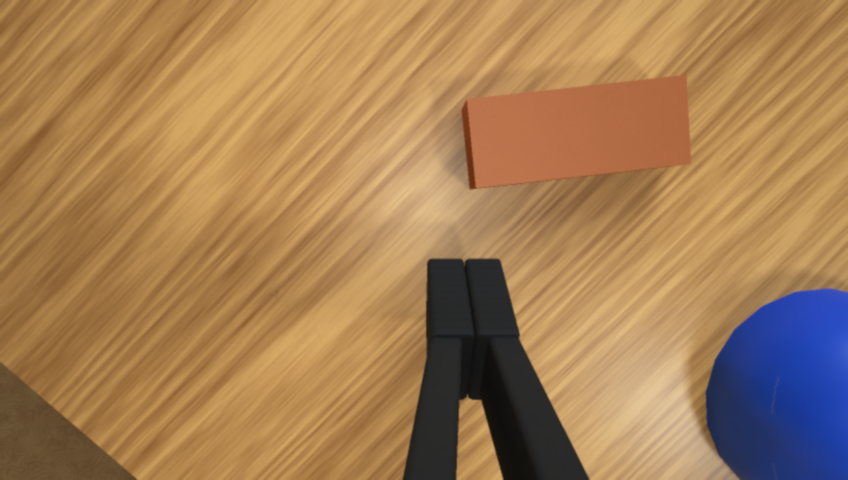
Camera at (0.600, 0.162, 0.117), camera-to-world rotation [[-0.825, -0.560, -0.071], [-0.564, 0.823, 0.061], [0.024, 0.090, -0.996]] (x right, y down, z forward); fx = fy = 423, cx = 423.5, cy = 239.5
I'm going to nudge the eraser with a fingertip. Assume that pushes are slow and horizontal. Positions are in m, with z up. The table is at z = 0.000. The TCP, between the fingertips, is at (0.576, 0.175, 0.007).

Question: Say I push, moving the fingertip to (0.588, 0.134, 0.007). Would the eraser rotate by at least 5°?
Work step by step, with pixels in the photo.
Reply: The push goes from (461, 292) to (513, 137).
In the photo, it goes mostly up.
The center of mass is at (571, 135).
The push's line passes left of the center of mass.
Pushing up, left of the center of mass, turns it clockwise.
Answer: Yes

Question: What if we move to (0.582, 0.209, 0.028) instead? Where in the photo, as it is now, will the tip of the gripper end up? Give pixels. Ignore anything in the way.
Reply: (360, 427)

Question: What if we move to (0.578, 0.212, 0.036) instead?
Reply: (362, 468)
